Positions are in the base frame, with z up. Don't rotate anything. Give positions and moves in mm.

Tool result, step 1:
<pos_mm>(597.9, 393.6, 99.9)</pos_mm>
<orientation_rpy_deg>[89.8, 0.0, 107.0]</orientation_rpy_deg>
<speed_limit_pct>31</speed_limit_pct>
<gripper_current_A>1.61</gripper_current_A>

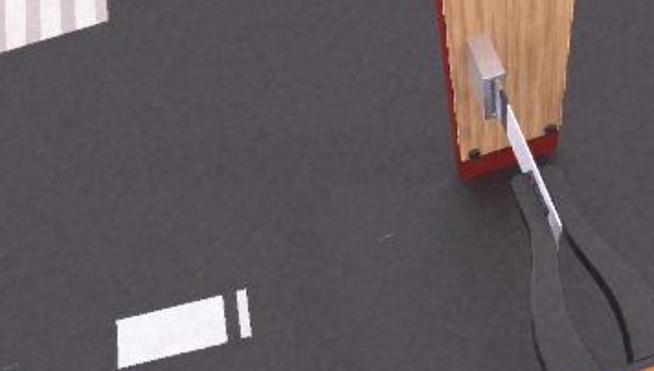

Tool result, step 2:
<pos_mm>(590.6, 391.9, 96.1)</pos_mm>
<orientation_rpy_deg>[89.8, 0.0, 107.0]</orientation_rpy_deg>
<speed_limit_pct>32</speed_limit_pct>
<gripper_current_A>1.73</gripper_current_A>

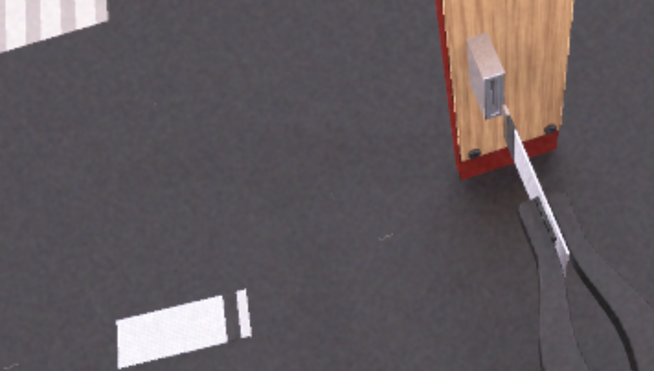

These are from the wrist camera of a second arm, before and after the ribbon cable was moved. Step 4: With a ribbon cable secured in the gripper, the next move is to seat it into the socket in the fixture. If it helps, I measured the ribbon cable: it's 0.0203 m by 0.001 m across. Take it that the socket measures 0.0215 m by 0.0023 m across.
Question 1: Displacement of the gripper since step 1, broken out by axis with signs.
(-7.3, -1.7, -3.8)

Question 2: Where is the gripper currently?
(590.6, 391.9, 96.1)
